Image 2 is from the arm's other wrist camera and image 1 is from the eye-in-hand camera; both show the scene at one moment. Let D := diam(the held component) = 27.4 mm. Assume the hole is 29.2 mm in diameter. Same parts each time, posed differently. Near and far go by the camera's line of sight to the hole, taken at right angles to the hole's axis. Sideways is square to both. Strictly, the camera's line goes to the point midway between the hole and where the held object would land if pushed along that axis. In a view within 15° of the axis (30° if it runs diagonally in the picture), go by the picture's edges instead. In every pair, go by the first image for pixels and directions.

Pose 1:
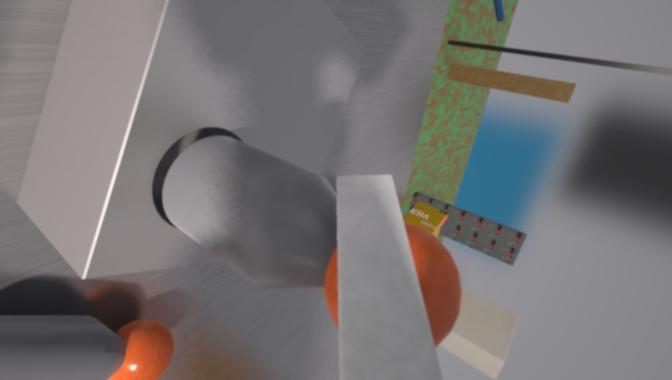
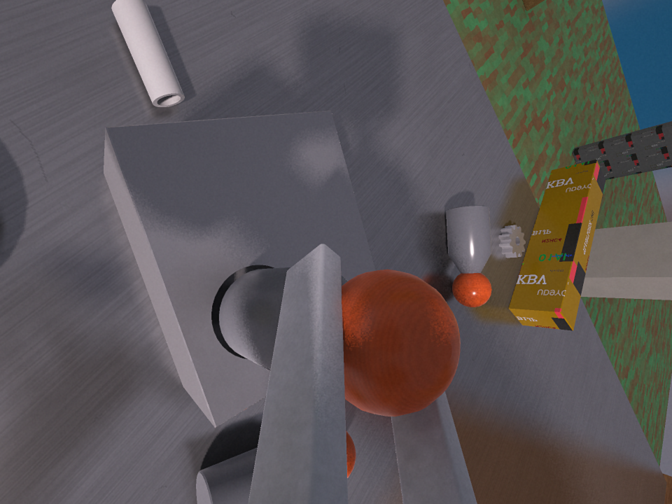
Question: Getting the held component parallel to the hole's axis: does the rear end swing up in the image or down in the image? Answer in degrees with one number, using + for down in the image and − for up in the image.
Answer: 0

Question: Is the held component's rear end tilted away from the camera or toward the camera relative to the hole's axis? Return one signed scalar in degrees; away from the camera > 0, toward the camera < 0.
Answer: 0

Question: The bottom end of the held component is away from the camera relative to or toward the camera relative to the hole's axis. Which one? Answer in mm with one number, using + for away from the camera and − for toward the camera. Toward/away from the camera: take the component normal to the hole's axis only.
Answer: +0.6

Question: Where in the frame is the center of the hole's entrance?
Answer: [207, 180]

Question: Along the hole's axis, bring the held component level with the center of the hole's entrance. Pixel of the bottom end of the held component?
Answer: [208, 182]

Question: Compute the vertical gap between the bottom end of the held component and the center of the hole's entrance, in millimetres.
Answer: 1.9 mm

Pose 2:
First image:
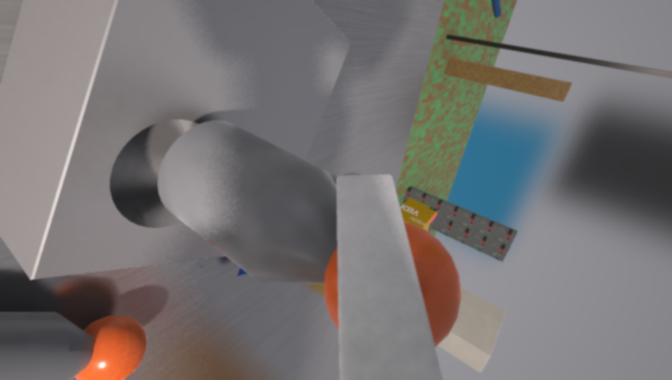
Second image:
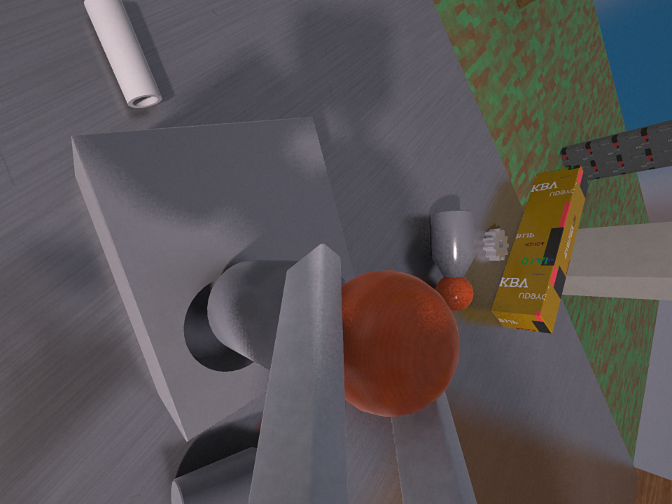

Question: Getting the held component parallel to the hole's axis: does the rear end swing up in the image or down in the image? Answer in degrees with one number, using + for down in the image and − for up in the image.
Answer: -2

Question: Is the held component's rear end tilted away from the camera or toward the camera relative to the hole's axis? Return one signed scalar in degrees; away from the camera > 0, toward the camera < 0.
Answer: +2

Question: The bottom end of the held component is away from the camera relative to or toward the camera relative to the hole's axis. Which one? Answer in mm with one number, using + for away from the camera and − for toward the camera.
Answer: +3.6

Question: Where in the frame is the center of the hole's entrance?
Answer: [174, 175]

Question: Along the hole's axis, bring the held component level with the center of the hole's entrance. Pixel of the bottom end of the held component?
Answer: [197, 163]

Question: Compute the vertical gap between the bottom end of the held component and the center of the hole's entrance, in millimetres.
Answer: 5.3 mm

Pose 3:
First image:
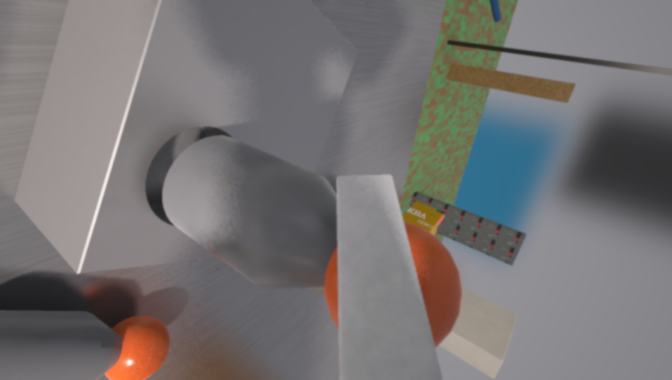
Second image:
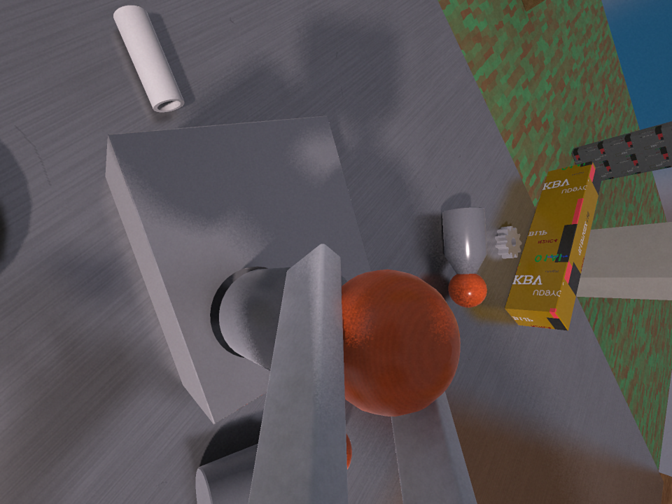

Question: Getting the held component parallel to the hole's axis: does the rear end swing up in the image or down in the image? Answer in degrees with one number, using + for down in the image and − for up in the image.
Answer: 0

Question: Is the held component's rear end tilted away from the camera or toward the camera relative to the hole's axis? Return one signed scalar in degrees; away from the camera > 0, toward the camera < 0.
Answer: 0

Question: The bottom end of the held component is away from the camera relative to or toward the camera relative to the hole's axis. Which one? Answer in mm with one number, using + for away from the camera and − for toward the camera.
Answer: 0.0

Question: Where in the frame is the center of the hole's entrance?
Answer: [200, 178]

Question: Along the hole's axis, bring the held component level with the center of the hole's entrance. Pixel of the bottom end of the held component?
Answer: [200, 178]

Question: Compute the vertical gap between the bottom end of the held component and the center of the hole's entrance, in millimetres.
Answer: 5.5 mm

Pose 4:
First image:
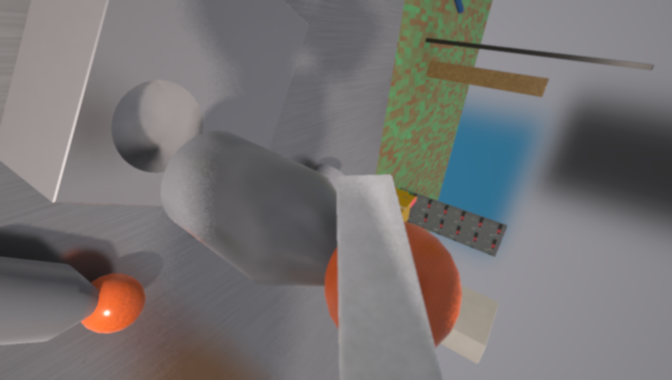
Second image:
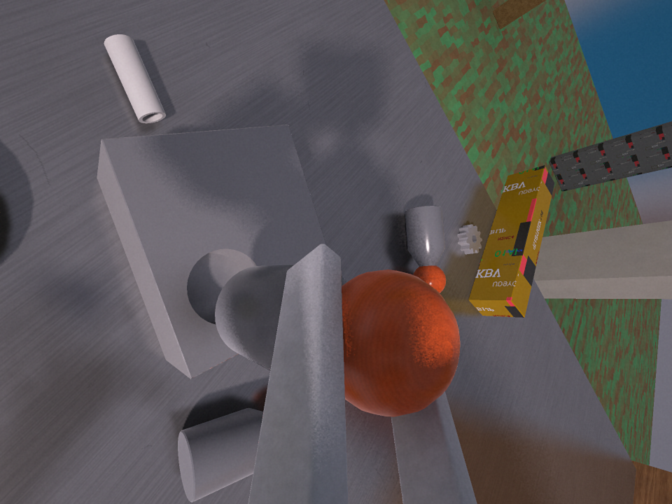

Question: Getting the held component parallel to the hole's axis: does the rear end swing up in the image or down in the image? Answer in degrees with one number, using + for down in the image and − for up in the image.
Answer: -3

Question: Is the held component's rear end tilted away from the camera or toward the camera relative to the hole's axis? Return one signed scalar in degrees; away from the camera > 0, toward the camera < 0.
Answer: -1

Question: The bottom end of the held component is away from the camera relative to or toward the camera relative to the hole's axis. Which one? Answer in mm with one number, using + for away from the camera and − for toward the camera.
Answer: -1.7

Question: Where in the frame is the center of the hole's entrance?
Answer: [162, 128]

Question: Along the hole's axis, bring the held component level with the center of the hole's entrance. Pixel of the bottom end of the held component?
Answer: [146, 149]

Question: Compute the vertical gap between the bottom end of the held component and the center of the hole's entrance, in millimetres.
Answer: 30.8 mm

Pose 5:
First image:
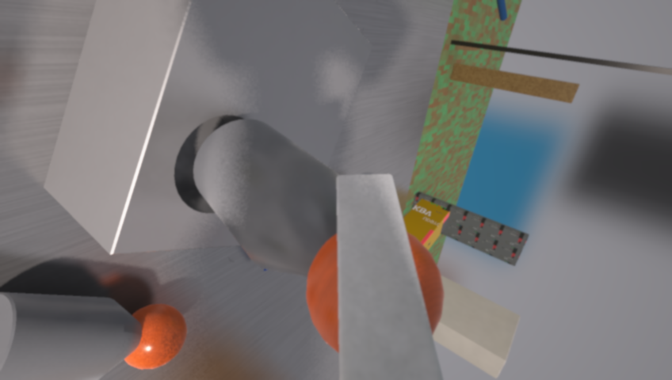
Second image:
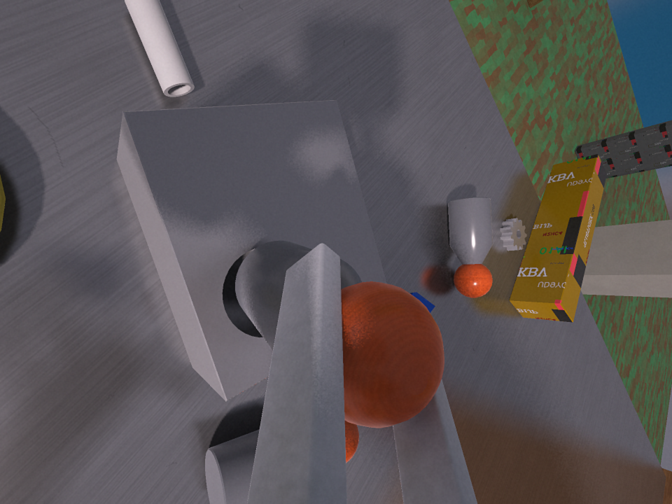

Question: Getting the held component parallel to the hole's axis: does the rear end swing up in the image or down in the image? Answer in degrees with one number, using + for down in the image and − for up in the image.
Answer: -11

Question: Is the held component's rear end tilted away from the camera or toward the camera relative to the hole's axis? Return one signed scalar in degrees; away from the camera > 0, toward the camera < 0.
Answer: -8

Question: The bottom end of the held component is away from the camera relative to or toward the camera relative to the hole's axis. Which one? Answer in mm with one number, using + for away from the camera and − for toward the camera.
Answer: +2.6

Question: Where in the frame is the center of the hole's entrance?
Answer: [224, 166]

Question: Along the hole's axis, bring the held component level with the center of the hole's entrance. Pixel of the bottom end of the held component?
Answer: [234, 161]

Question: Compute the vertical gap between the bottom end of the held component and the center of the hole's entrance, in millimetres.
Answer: 3.3 mm

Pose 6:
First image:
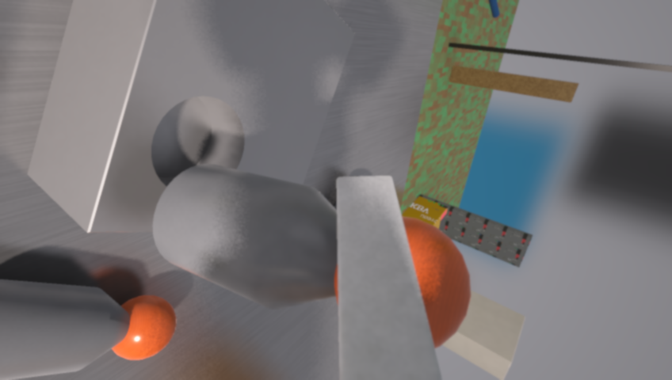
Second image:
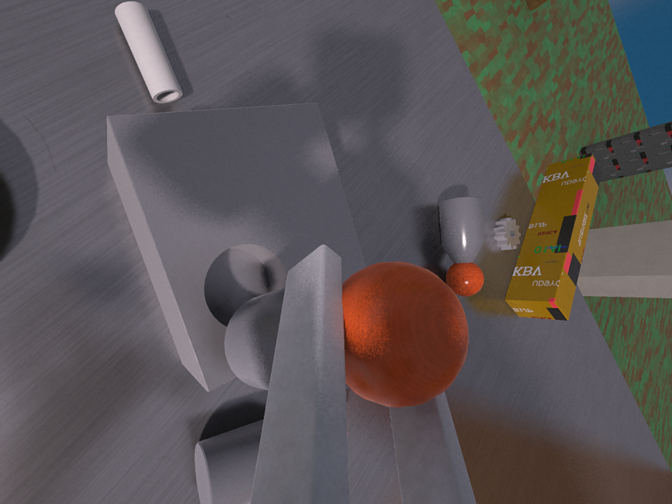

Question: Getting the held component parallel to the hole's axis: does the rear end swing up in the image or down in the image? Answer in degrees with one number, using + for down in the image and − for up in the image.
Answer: +9

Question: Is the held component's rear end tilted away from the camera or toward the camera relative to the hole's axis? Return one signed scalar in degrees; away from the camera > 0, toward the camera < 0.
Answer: +2

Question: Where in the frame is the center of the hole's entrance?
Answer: [203, 148]

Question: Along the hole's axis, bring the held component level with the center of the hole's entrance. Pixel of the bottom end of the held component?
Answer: [175, 198]

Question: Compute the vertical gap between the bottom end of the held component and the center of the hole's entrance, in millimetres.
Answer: 12.5 mm
